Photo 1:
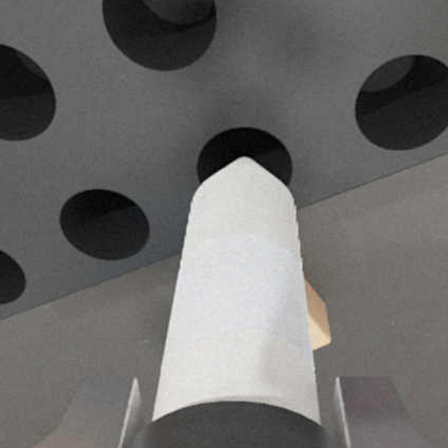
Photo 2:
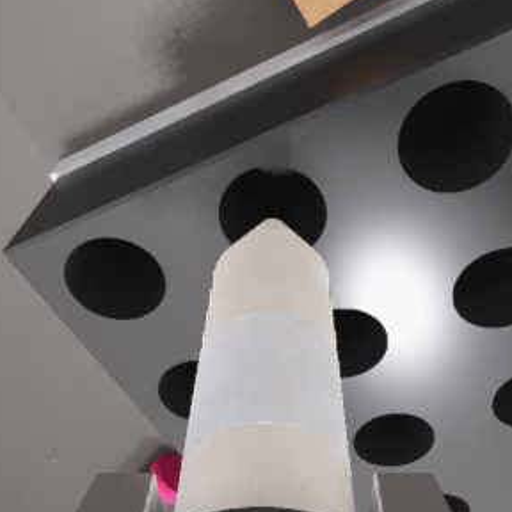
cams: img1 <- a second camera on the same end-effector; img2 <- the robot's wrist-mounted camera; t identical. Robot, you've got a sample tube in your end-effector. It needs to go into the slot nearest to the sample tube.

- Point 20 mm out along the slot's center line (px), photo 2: [271, 254]
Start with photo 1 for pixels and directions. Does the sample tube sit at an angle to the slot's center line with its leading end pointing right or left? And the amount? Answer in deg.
0°
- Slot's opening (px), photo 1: [244, 170]
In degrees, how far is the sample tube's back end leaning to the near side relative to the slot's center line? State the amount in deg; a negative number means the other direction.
+1
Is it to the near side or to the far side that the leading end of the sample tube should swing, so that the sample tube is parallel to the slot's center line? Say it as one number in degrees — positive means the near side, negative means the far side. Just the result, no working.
+1
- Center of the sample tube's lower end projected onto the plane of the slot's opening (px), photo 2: [272, 224]
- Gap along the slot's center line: 2.8 mm
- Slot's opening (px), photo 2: [272, 215]
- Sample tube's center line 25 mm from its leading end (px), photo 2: [271, 283]
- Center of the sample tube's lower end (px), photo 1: [244, 167]
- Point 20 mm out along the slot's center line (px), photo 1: [243, 206]
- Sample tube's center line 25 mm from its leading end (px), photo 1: [243, 213]
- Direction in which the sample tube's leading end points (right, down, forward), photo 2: [0.00, -0.58, 0.81]
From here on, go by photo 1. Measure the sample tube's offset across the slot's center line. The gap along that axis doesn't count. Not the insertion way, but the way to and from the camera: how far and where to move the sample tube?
2.6 mm farther from the camera
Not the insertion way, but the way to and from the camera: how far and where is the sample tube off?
2.6 mm too close to the camera
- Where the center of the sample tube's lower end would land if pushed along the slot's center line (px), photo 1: [244, 162]
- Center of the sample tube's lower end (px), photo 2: [272, 229]
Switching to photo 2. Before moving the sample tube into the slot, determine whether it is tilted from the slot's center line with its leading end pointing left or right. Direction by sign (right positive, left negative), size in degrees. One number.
0
